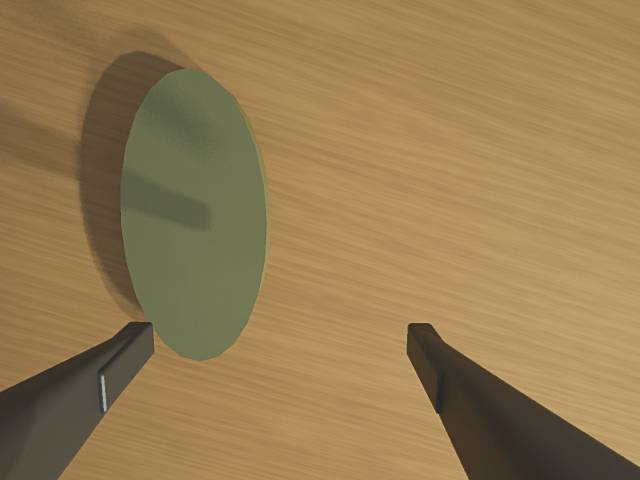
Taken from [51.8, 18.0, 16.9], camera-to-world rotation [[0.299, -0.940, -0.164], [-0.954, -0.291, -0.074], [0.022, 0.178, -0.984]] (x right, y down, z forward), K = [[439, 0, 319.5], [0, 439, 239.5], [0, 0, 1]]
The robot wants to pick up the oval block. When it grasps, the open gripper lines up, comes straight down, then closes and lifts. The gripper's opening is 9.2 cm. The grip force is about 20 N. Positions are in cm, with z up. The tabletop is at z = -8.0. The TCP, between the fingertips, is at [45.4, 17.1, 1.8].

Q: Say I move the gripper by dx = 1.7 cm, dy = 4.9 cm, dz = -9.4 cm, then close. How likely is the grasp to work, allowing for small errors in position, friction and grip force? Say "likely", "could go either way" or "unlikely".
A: could go either way

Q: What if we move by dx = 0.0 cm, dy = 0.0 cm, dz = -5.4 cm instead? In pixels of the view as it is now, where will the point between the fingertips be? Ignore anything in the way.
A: [288, 294]

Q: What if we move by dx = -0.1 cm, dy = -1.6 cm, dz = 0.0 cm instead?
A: [320, 353]
